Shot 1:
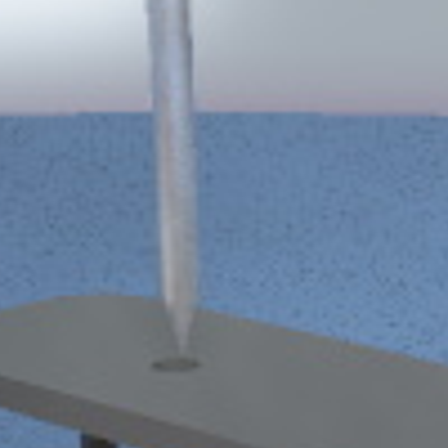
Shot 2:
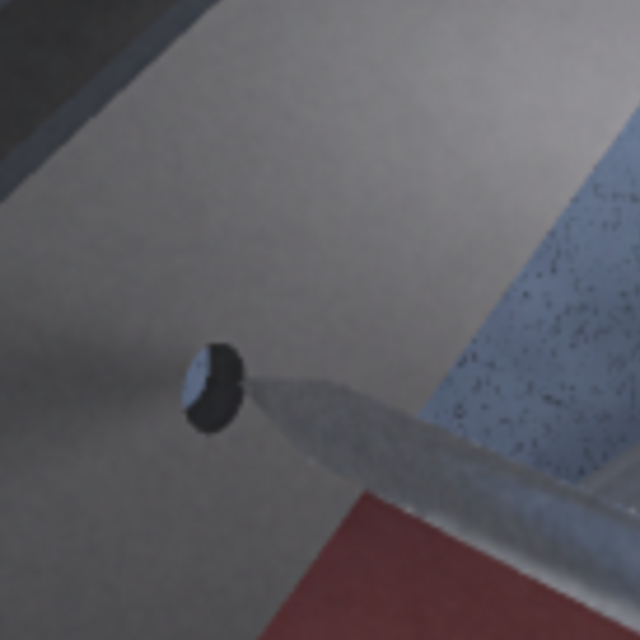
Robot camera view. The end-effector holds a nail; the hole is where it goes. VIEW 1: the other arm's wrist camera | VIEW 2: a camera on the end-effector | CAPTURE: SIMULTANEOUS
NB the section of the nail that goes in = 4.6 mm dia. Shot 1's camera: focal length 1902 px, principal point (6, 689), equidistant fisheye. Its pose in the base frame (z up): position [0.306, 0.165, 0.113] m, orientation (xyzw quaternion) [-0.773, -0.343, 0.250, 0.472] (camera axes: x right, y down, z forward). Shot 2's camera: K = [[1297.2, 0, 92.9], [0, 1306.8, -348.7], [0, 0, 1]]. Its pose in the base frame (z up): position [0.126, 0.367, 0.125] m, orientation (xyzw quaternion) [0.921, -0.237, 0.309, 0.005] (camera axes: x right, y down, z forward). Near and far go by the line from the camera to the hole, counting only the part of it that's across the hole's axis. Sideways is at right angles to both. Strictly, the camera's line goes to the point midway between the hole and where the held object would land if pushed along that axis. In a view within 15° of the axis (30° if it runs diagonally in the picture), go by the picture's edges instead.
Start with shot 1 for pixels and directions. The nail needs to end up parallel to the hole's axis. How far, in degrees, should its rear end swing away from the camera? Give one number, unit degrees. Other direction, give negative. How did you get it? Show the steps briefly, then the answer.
If it were straight, the nail would be seen about 74° from end-on
It's seen about 74° from end-on
Its rear end leans 74 - 74 = 0°
Answer: 0

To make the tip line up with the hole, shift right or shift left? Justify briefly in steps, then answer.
Tip at (182, 352), hole at (175, 365)
Gap along the axis ≈ 1.7 mm
Pushed straight in, it lands at (182, 367)
Its miss has a component of 7.0 px right
Scale that way ≈ 9.0 px/mm
Offset = 7.0 / 9.0 = 0.8 mm
Answer: left
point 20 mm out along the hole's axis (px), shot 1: (168, 189)
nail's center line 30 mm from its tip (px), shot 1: (171, 83)
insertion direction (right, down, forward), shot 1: [0.06, 0.90, 0.43]
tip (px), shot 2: (244, 383)
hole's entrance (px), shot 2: (215, 388)
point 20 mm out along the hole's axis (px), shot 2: (459, 509)
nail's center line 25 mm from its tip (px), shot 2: (581, 544)
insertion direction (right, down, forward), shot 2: [-0.57, 0.14, 0.81]
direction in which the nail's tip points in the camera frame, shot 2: [-0.57, 0.14, 0.81]
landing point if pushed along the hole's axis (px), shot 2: (227, 375)

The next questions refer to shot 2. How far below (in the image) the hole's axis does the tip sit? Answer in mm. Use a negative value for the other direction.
-1.0

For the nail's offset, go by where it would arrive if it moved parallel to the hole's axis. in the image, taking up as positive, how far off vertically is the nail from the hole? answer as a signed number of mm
+1.0 mm
